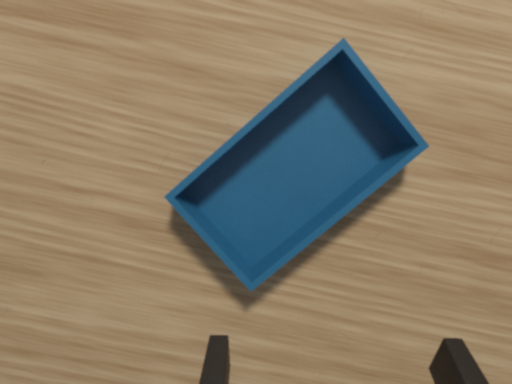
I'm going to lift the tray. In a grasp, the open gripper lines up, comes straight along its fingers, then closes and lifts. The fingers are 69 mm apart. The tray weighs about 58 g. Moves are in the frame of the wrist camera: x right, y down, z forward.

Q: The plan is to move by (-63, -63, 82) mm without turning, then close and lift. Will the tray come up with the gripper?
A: Yes.

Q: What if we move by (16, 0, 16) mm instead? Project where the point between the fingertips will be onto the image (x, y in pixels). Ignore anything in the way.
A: (364, 333)

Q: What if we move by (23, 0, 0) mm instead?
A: (400, 352)

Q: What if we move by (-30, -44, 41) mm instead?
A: (246, 214)
